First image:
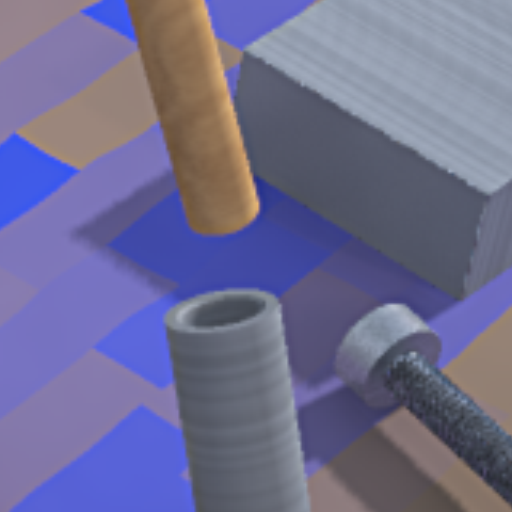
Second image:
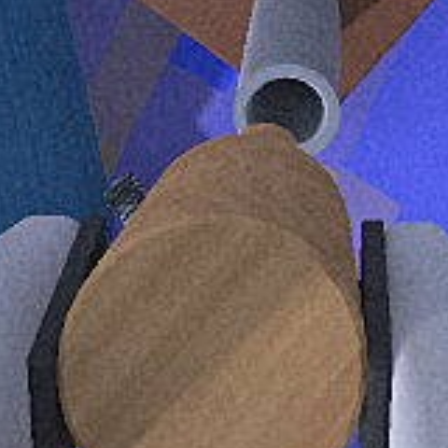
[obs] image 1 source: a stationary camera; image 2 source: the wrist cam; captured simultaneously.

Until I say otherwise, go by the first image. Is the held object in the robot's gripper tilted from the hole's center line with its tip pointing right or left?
Right
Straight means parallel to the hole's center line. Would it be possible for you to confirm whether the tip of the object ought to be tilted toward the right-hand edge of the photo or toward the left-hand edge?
It ought to be tilted toward the left-hand edge.
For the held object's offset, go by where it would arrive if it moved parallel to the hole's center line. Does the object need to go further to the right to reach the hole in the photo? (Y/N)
N
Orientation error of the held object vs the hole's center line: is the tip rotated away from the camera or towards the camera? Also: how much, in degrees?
17° away
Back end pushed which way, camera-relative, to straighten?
Away from the camera.
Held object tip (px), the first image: [223, 213]
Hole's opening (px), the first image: [221, 310]
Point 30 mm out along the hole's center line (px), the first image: [188, 105]
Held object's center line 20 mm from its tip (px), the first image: [191, 96]
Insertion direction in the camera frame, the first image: [0.21, 0.91, 0.36]
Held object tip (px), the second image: [265, 158]
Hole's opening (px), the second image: [286, 113]
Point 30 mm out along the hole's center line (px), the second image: [276, 216]
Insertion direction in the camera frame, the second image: [-0.04, -0.31, 0.95]
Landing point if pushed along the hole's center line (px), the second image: [270, 114]
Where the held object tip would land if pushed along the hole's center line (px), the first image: [238, 309]
